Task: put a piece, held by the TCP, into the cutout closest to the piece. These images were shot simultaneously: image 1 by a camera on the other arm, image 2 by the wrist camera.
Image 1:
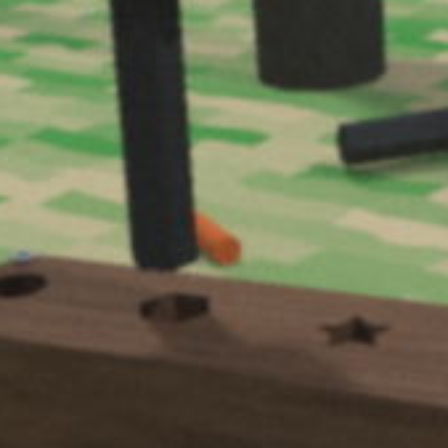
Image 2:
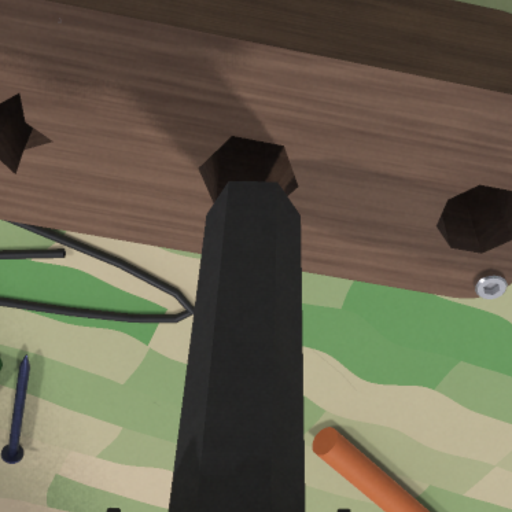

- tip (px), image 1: [164, 259]
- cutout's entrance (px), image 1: [174, 307]
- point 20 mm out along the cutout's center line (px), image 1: [166, 225]
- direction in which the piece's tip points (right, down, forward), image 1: [0.07, 0.93, 0.36]
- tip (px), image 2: [253, 215]
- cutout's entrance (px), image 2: [248, 177]
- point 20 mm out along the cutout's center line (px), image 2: [246, 247]
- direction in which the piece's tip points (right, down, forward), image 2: [0.04, -0.61, 0.79]
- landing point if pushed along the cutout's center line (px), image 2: [254, 175]
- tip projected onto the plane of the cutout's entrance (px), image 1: [169, 308]

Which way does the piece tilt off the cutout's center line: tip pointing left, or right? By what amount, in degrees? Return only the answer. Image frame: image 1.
left, 0.9 degrees

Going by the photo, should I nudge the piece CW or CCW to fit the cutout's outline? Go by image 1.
Nudge it 12.5° CW.

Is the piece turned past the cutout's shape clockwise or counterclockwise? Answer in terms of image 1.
counterclockwise

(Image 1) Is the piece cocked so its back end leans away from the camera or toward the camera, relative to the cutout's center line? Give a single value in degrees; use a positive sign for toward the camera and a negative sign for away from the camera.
0.3

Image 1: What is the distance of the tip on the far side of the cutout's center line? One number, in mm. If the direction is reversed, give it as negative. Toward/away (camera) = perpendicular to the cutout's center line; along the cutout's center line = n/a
-0.2

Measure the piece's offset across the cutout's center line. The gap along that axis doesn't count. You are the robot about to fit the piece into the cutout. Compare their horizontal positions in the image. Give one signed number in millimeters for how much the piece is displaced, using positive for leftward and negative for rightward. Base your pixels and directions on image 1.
+1.2 mm

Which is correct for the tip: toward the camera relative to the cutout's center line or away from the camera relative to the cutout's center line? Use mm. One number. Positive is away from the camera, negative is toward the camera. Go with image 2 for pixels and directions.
-0.6

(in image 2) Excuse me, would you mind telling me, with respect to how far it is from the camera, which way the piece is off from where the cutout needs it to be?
Too near the camera
